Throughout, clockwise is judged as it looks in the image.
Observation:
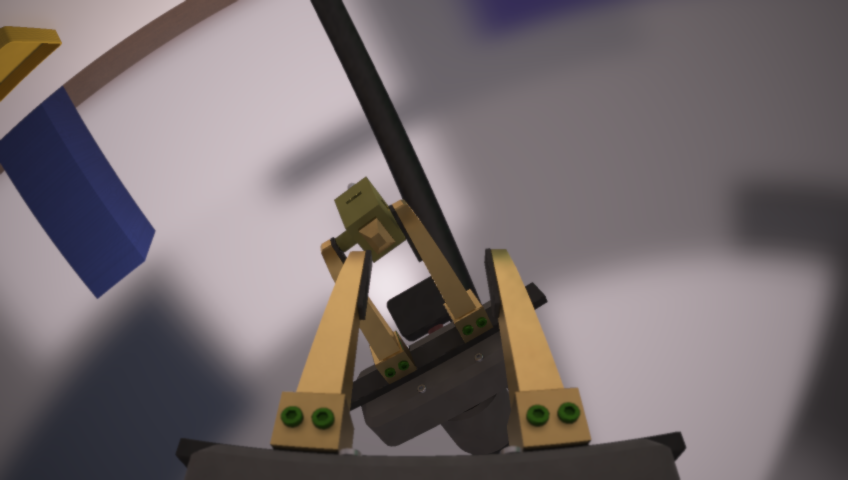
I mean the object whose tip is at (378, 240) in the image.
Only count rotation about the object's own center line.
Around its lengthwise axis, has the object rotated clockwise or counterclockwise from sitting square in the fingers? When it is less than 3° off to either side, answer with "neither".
counterclockwise

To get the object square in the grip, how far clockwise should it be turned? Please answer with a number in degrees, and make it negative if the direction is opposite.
8
